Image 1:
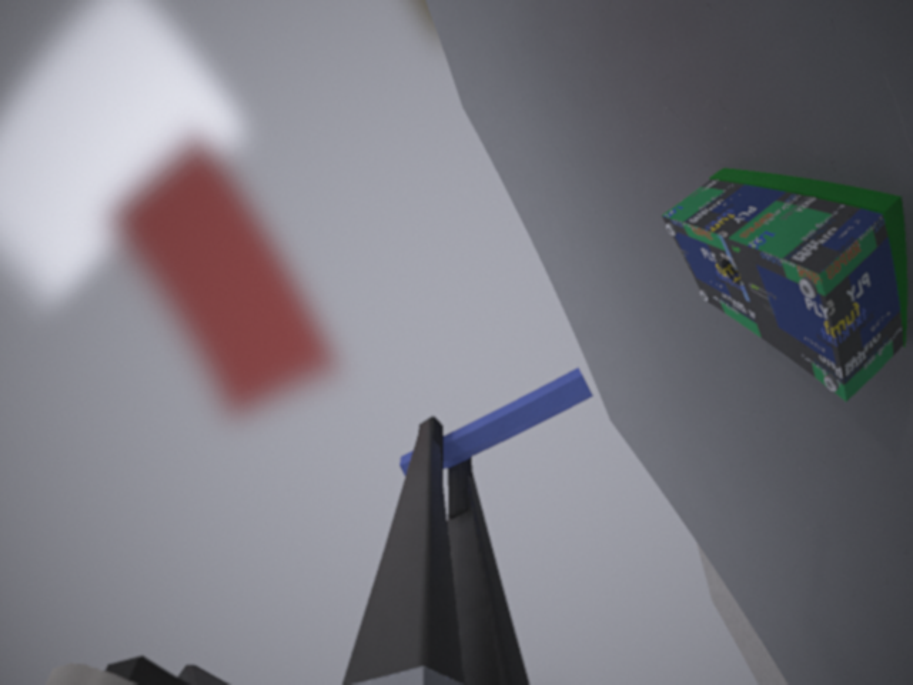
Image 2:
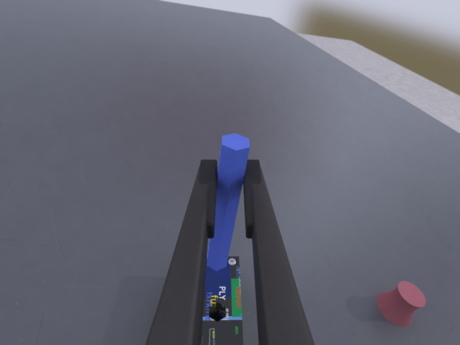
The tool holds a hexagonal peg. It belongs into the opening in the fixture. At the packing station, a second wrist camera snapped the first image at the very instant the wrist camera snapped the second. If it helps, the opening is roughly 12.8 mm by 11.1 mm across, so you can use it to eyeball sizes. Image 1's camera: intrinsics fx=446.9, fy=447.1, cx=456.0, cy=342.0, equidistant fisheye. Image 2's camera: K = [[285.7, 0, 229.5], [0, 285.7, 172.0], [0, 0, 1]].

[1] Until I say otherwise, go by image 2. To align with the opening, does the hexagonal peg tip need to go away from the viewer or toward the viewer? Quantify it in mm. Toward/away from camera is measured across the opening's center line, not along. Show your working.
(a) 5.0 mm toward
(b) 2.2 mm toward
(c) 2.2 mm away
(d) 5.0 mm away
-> Image 2: tip at (216, 261), opening at (217, 311)
Image 1: tip at (586, 381), opening at (730, 270)
Let g be the gap along the axis, d the offset away from image 2's camera, and s the offset to the right in image 2
s ≈ 1.1 mm
In image 2 it looks 22.6 mm out along the axis: 0.42 g + 0.91 d - 0.01 s = 22.6
In image 1 it looks 59.1 mm out along the axis: 0.94 g + 0.31 d - 0.16 s = 59.1
Solving: g = 64.7 mm, d = -5.0 mm
So: d
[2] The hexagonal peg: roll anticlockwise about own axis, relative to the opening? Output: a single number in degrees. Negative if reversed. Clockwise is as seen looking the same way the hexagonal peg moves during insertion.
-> -1
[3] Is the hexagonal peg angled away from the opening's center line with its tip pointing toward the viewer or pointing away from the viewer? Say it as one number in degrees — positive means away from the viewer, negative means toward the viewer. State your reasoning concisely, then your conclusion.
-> If it were straight, the hexagonal peg would be seen about 34° from end-on
It's seen about 34° from end-on
Its rear end leans 34 - 34 = 0°
So: 0
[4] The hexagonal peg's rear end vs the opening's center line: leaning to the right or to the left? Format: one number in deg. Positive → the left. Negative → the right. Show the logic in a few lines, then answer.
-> Tip at (216, 261)
50 mm back along its center line: (228, 186)
If it were straight, that would be at (212, 186)
The difference has a component of 15.6 px to the right
At about 2.56 px/mm, that's 15.6 / 2.56 = 6.1 mm
Its rear end leans asin(6.1 / 50) = 7° that way, so its tip points to the left
So: -7
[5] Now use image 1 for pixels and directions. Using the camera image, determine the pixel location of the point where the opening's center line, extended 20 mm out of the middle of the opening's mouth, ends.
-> (688, 303)
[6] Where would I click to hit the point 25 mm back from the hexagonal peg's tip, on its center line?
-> (520, 415)
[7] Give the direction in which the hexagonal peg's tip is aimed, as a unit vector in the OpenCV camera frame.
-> [0.86, -0.47, -0.20]
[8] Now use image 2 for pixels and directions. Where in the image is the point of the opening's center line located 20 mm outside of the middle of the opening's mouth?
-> (216, 296)
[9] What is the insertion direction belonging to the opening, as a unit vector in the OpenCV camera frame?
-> [0.00, 0.78, 0.63]
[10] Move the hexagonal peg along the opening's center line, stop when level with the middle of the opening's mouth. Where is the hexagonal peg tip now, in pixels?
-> (219, 320)
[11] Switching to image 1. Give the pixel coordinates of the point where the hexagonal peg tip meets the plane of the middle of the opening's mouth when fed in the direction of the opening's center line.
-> (737, 271)
